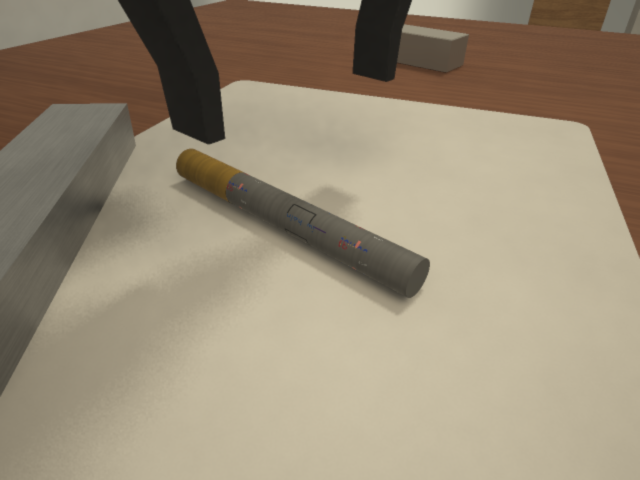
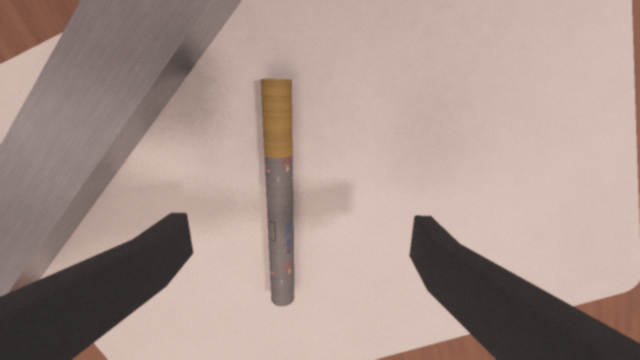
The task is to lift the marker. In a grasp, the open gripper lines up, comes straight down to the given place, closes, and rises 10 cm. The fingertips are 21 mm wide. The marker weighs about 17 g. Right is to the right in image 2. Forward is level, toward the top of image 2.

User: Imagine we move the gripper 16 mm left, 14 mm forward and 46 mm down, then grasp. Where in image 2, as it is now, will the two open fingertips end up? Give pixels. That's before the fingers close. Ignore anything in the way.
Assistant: (197, 173) and (362, 175)

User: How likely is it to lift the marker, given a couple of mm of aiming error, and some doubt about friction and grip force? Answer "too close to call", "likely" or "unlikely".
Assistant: likely

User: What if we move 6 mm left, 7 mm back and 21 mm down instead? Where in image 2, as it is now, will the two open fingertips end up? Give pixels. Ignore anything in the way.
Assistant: (199, 226) and (386, 228)

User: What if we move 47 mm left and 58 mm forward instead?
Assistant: (42, 96) and (300, 97)

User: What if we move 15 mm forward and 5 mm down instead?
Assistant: (191, 197) and (411, 200)

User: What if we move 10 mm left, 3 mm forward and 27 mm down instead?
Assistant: (195, 204) and (378, 206)
